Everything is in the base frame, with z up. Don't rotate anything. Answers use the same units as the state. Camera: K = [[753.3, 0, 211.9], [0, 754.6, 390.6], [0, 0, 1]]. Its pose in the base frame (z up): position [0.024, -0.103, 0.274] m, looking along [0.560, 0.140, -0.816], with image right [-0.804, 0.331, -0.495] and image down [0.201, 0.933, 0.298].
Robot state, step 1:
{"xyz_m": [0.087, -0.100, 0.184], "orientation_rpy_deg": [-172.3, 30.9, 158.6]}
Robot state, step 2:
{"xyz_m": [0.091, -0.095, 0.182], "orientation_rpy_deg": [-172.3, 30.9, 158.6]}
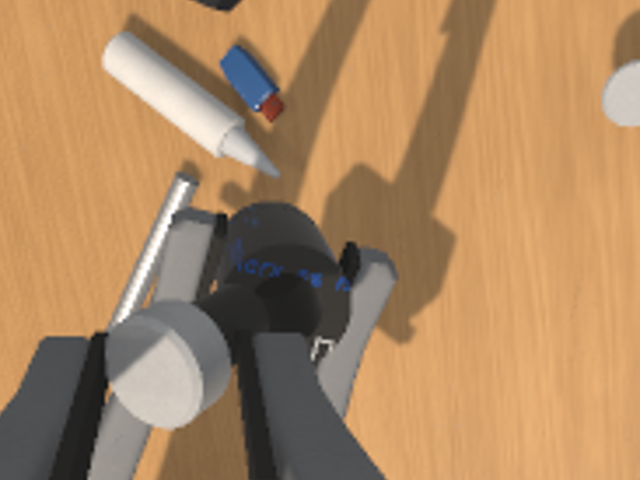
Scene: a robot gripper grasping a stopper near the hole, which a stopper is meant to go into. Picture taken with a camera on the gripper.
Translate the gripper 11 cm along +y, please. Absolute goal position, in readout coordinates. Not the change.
[0.091, 0.015, 0.182]
